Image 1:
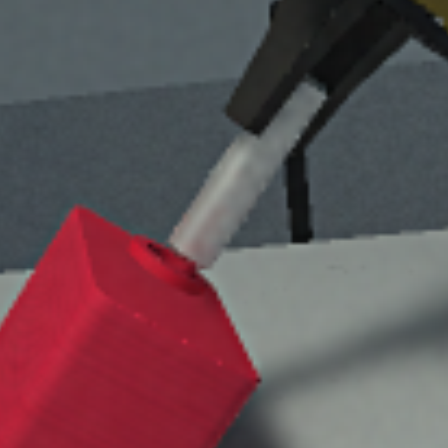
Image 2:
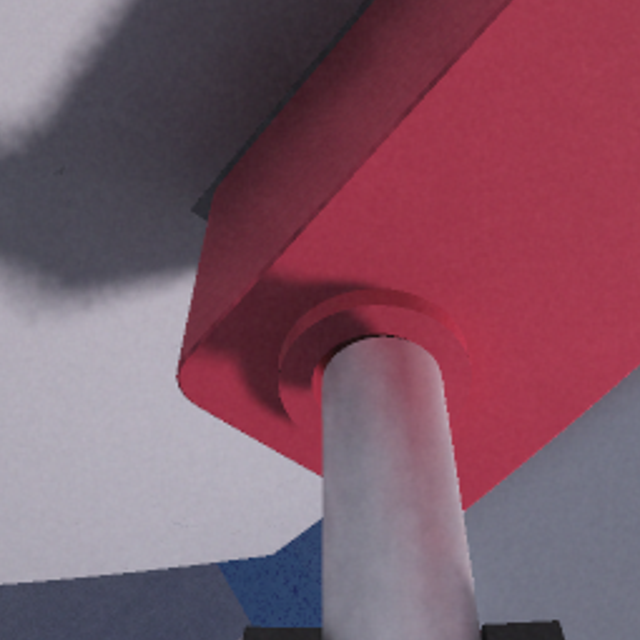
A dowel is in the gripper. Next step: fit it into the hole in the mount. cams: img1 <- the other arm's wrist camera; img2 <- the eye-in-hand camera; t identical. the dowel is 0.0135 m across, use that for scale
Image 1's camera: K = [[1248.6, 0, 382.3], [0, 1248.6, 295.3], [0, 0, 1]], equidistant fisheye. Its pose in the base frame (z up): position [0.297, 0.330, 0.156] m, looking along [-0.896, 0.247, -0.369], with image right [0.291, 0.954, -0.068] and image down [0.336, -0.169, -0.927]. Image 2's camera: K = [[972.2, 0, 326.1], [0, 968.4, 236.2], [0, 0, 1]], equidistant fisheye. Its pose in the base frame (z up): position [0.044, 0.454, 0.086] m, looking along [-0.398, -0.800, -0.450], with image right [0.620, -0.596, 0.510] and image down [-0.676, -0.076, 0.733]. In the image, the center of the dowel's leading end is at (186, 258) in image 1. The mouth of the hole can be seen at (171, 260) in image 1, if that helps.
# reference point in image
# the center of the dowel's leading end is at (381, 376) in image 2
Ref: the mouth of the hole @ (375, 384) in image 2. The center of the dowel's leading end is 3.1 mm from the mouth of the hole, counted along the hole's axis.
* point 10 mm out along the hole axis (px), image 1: (192, 229)
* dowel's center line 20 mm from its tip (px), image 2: (391, 502)
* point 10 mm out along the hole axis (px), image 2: (379, 441)
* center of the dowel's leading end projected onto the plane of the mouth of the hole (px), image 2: (380, 359)
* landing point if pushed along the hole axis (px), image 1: (180, 268)
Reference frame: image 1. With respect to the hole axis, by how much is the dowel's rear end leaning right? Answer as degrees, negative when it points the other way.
0
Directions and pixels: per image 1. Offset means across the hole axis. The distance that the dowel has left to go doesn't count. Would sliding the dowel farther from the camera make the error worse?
No
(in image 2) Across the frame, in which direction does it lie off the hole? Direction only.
right
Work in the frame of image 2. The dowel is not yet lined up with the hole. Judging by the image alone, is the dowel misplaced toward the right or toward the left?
Toward the right
